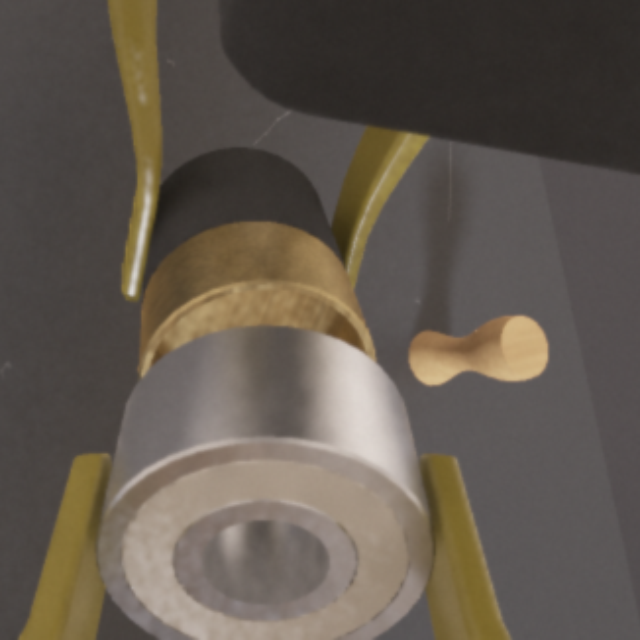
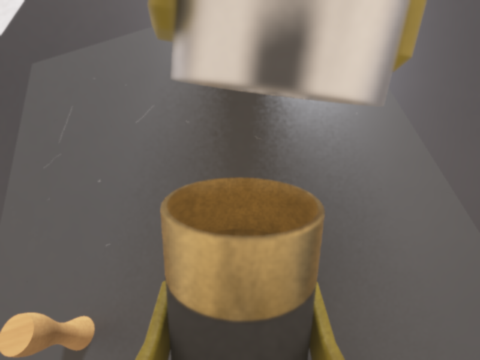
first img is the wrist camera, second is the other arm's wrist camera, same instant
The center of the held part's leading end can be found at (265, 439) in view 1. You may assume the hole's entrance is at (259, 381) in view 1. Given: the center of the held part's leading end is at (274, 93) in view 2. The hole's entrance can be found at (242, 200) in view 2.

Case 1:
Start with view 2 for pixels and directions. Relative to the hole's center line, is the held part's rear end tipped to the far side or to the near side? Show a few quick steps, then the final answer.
If it were straight, the held part would be seen about 89° from end-on
It's seen about 92° from end-on
Its rear end leans 92 - 89 = 3° to the far side, so its leading end points to the near side
So: far side

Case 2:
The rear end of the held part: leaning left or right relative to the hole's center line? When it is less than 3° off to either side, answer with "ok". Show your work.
Leading end at (274, 93)
10 mm back along its center line: (284, 21)
If it were straight, that would be at (277, 20)
The difference has a component of 7.3 px right
At about 6.93 px/mm, that's 7.3 / 6.93 = 1.1 mm
Its rear end leans asin(1.1 / 10) = 6° that way, so its leading end points left
So: right

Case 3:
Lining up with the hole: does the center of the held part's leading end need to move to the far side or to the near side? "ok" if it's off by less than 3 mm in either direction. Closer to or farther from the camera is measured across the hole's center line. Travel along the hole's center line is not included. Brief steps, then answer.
View 2: leading end at (274, 93), hole at (242, 200)
View 1: leading end at (265, 439), hole at (259, 381)
Let g be the gap along the axis, d the offset away from view 2's camera, and s the offset to the right in view 2
s ≈ 5.0 mm
In view 2 it looks 16.7 mm out along the axis: 0.93 g + 0.37 d - 0.02 s = 16.7
In view 1 it looks 6.2 mm out along the axis: 0.67 g + 0.68 d - 0.3 s = 6.2
Solving: g = 22.3 mm, d = -10.7 mm
So: far side

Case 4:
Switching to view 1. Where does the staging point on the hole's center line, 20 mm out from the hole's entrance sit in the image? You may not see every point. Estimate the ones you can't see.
(276, 496)

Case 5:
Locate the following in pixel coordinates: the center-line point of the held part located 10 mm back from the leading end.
(265, 518)

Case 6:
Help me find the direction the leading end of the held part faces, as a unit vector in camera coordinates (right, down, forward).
[0.00, -0.45, 0.89]

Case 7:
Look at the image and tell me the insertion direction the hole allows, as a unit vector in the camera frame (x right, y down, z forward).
[-0.11, -0.44, 0.89]

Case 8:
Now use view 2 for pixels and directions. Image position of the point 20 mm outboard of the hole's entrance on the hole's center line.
(244, 103)

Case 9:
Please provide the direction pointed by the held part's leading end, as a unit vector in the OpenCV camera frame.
[-0.12, 0.96, 0.27]

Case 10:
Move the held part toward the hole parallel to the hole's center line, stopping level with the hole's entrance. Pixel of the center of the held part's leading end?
(267, 223)

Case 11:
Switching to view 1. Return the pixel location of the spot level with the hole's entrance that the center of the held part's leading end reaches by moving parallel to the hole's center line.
(247, 314)
